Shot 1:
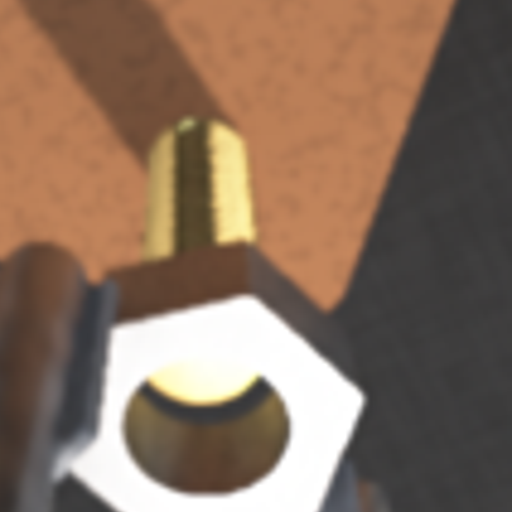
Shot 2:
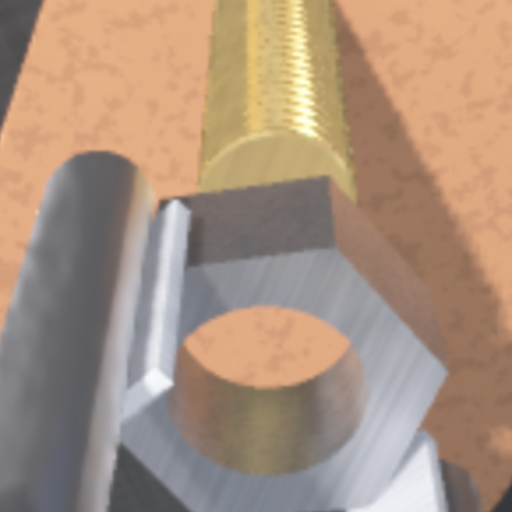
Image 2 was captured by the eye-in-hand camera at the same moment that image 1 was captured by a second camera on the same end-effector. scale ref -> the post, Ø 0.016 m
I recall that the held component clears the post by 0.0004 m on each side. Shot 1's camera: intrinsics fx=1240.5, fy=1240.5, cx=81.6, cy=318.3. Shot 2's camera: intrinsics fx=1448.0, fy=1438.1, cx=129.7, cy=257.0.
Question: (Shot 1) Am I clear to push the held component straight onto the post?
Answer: Not yet. Move the held component 0.5 mm to the left and 5.2 mm away from the viewer. Then slide it straight on.
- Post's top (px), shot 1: (200, 347)
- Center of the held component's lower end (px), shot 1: (205, 358)
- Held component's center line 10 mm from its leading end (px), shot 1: (206, 409)
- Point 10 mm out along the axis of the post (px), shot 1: (201, 393)
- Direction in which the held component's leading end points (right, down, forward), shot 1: [0.08, -0.48, 0.88]
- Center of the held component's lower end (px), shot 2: (266, 310)
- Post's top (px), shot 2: (276, 204)
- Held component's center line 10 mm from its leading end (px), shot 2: (266, 370)
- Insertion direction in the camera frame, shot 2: [0.08, -0.48, 0.88]
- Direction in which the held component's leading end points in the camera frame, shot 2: [0.08, -0.48, 0.88]
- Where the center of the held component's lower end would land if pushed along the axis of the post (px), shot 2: (266, 251)
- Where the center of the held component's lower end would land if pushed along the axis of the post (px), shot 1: (204, 307)
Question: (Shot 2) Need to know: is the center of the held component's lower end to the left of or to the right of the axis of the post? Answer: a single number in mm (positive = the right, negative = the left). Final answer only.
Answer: -1.0
